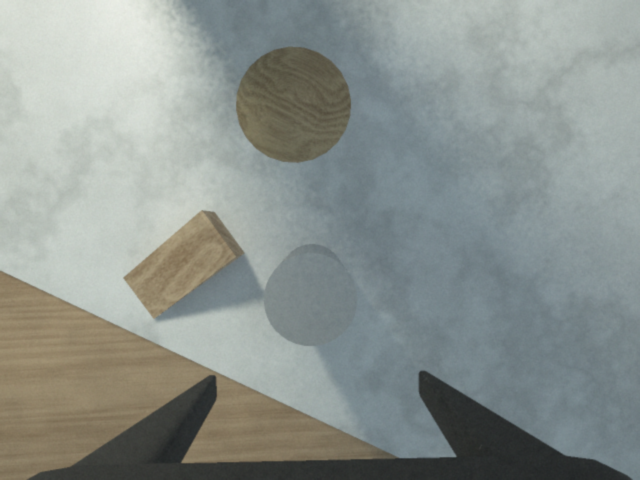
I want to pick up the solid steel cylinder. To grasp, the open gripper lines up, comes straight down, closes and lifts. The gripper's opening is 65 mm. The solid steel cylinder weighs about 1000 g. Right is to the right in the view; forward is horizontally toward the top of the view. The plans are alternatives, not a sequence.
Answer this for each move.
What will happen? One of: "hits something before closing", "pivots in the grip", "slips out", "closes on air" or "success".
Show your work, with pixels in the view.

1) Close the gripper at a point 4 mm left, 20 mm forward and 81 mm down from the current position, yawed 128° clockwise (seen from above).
Open fingertips: [268, 340] and [348, 236]
Their height above the table: 71 mm
Way in: clear.
The fingers overlap it by 26 mm from their tips.
Width at the pads: 40 mm
Once gripped, the pads press on it head-on.
Weight: about 1000 g
Center of mass: [311, 285], 2 mm horizontally from the middle of where it's gripped
The pads can hold that.
Answer: success

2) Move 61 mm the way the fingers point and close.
Open fingertips: [245, 339] and [388, 337]
Their height above the table: 91 mm
Way in: clear.
The fingers overlap it by 6 mm from their tips.
They meet a corner or a slope.
That's too steep for friction to hold.
Answer: slips out

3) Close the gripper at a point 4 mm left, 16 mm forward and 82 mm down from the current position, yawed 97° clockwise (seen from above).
Open fingertips: [302, 360] and [315, 231]
Their height above the table: 70 mm
Way in: clear.
The fingers overlap it by 27 mm from their tips.
Width at the pads: 41 mm
Once gripped, the pads press on it head-on.
Weight: about 1000 g
Center of mass: [311, 285], 1 mm horizontally from the middle of where it's gripped
The pads can hold that.
Answer: success

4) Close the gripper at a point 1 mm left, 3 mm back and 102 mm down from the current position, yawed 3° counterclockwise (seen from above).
Open fingertips: [254, 328] and [373, 320]
Their height above the table: 51 mm
Way in: clear.
The fingers overlap it by 47 mm from their tips.
They meet a corner or a slope.
That's too steep for friction to hold.
Answer: slips out

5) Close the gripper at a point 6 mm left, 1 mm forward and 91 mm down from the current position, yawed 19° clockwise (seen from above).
Open fingertips: [245, 303] and [364, 341]
Their height above the table: 61 mm
Way in: clear.
The fingers overlap it by 36 mm from their tips.
They meet a corner or a slope.
That's too steep for friction to hold.
Answer: slips out
